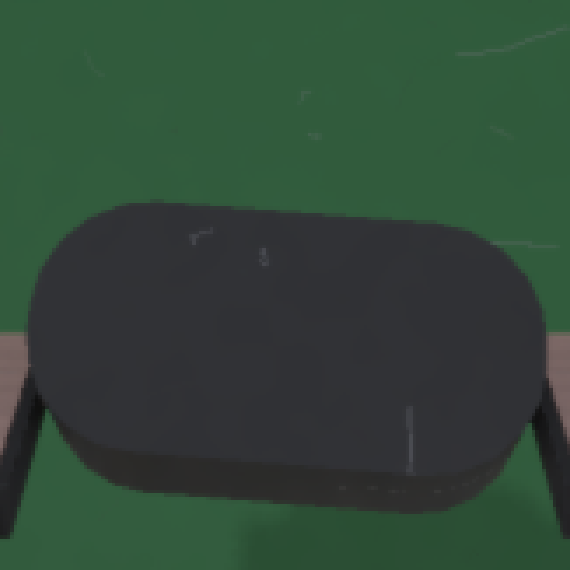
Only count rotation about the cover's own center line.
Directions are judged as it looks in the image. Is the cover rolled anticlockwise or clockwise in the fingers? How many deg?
clockwise, 5°
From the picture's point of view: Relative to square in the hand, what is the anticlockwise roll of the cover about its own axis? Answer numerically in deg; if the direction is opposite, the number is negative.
-5
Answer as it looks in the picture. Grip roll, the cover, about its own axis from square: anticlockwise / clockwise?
clockwise
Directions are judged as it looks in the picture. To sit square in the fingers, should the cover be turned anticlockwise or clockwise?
anticlockwise
